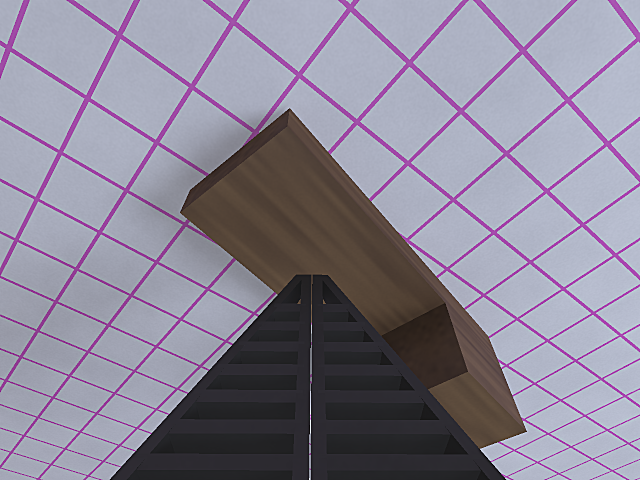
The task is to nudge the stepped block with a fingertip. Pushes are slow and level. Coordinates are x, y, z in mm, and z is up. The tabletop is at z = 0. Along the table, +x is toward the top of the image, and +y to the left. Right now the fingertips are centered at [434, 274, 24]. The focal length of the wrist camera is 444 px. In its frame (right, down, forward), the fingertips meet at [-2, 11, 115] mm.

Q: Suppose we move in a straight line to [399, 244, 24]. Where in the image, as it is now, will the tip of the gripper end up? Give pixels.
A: [409, 367]

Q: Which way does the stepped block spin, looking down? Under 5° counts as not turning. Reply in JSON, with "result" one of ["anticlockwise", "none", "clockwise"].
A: {"result": "none"}

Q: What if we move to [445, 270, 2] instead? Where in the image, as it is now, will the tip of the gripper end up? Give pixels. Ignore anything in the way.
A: [324, 198]

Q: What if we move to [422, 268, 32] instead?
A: [334, 335]

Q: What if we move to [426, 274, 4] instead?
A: [312, 258]

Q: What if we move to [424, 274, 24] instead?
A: [312, 308]
